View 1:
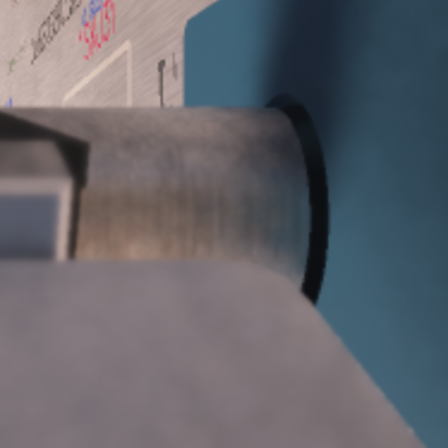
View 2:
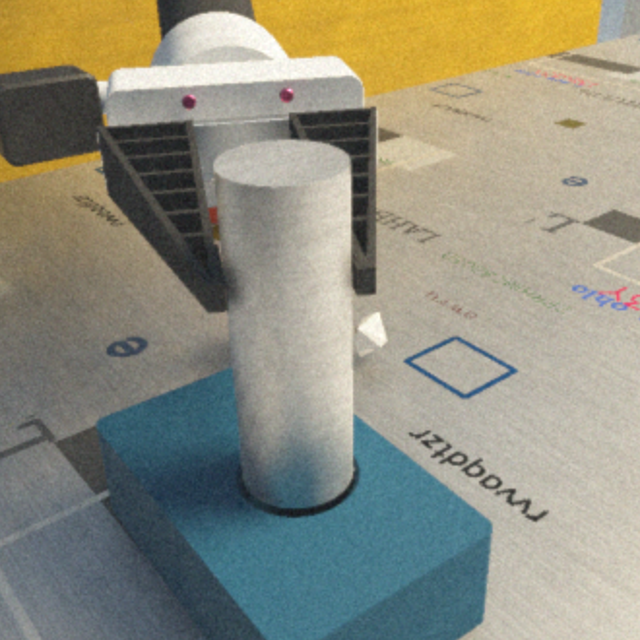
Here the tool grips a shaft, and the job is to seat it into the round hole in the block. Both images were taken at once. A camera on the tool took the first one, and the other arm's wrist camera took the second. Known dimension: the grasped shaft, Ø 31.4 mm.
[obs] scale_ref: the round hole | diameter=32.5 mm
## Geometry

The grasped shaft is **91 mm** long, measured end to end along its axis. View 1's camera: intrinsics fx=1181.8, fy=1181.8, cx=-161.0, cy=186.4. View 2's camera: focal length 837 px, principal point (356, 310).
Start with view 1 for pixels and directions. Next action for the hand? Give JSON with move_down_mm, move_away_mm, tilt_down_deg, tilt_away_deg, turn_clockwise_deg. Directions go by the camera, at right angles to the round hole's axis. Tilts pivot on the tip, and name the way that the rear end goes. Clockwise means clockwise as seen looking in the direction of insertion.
{"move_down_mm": 0.0, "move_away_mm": -0.2, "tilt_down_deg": 0, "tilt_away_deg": 0, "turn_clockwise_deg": 0}
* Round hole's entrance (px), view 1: (280, 216)
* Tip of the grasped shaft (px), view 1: (268, 216)
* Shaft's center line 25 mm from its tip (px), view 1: (94, 215)
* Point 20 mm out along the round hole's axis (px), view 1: (141, 215)
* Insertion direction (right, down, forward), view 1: [1.00, 0.01, -0.02]
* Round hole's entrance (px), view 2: (298, 473)
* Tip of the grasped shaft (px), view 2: (298, 469)
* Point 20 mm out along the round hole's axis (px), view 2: (295, 417)
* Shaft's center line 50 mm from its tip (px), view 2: (290, 317)
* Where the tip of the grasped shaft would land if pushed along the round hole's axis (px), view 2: (298, 474)
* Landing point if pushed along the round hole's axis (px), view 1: (279, 216)
